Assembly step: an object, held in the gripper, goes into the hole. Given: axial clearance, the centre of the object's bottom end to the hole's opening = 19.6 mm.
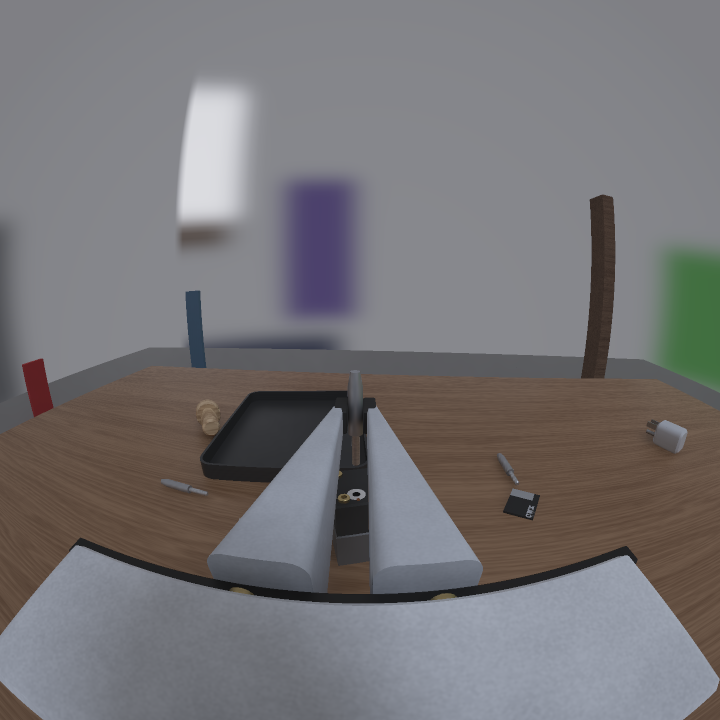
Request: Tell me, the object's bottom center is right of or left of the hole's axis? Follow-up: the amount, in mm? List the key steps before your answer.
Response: Bottom at (355,464), hole at (356,494)
Gap along the axis ≈ 19.6 mm
Pushed straight in, it lands at (356,494)
Its miss has a component of 0.0 px right
Scale that way ≈ 1.86 px/mm
Offset = 0.0 / 1.86 = 0.0 mm
Answer: 0.0 mm
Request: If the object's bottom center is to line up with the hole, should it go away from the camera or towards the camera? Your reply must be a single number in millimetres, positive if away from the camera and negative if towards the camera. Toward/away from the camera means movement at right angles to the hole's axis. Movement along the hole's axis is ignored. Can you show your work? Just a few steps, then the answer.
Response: Bottom at (355,464), hole at (356,494)
Gap along the axis ≈ 19.6 mm
Pushed straight in, it lands at (356,494)
Its miss has a component of 0.0 px towards the camera
Scale that way ≈ 1.09 px/mm
Offset = 0.0 / 1.09 = 0.0 mm
Answer: 0.0
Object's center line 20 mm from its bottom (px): (355,429)
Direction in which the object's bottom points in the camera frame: [0.00, 0.97, 0.24]
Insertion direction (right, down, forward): [0.00, 0.97, 0.24]
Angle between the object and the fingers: 90 deg
